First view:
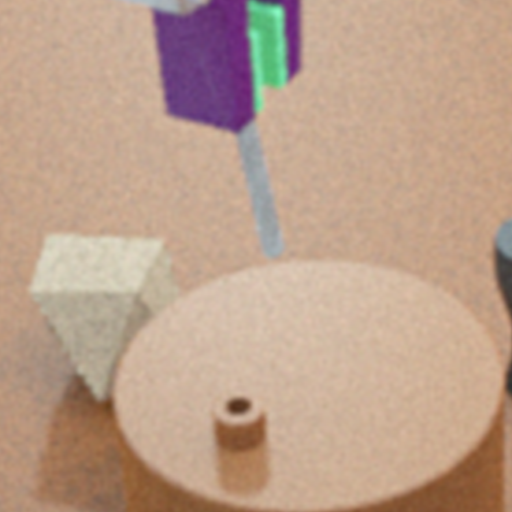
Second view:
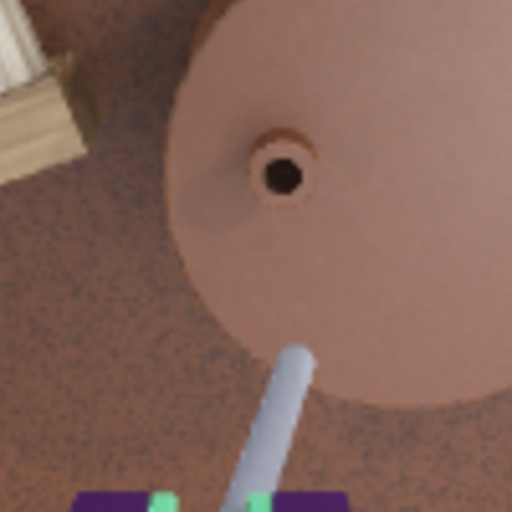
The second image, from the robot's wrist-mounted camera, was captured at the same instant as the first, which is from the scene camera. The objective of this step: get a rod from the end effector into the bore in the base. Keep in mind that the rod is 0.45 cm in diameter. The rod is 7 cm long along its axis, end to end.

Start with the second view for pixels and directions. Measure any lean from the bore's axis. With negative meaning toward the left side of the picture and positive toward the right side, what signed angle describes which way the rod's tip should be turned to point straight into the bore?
-9°
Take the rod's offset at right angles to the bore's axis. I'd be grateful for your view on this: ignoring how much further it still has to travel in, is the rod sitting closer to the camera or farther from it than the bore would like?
farther
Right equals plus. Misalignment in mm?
1 mm
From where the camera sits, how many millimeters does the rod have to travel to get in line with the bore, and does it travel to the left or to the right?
1 mm, to the left
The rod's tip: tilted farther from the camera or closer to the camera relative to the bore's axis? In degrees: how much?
2 degrees farther
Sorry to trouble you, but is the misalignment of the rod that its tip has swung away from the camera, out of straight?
Yes
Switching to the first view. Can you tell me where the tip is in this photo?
[273, 251]
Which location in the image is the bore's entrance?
[238, 406]
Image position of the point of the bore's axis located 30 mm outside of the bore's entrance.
[229, 291]
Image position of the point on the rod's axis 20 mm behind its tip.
[256, 176]
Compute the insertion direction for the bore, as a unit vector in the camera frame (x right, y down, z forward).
[0.02, 0.84, 0.54]
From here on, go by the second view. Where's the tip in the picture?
[297, 359]
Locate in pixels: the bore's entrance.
[282, 176]
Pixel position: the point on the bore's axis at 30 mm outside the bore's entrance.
[283, 249]
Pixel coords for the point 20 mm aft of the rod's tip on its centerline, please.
[270, 436]
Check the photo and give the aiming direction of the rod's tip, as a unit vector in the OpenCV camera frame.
[0.16, -0.36, 0.92]
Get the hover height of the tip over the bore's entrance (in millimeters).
42
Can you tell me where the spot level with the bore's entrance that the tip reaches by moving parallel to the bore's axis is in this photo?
[293, 236]
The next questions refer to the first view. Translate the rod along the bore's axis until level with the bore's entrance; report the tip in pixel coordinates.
[285, 414]
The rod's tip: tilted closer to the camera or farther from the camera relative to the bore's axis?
Farther
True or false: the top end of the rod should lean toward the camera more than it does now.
False
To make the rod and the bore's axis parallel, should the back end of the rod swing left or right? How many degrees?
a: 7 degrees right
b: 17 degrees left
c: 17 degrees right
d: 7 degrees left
a
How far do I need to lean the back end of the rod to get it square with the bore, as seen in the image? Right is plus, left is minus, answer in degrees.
7°
